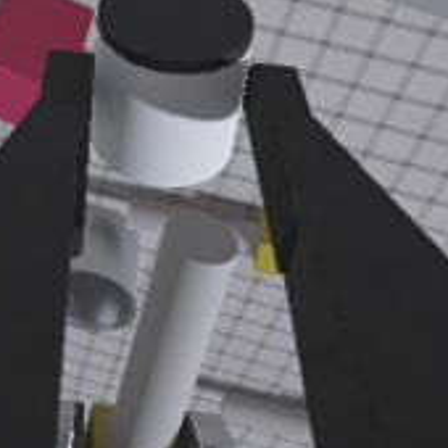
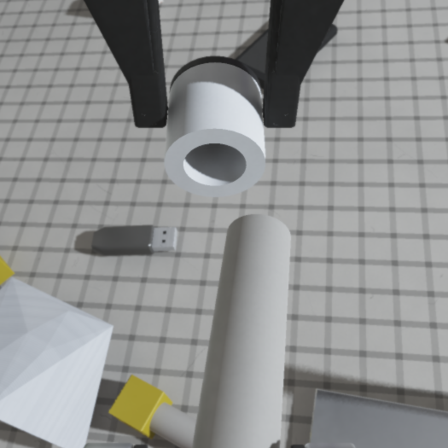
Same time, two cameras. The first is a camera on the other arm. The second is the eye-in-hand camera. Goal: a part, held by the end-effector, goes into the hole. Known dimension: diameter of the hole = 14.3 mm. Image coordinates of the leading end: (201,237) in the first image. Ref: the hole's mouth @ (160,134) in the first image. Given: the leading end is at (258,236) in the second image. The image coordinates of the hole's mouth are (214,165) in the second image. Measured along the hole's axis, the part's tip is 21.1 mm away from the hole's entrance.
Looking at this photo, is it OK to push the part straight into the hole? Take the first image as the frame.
Not yet. Swing the part's tail end 6 deg right and 9 deg away from the camera, pivoting on its leading end. Shift the part 9.2 mm left and 0.7 mm away from the camera. Then push it straight in.
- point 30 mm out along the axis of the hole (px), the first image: (145,257)
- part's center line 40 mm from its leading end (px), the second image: (238,428)
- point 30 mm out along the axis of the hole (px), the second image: (214,280)
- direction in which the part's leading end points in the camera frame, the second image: [0.13, -0.73, 0.67]
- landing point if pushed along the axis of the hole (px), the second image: (254,158)
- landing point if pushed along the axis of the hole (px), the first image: (216,147)
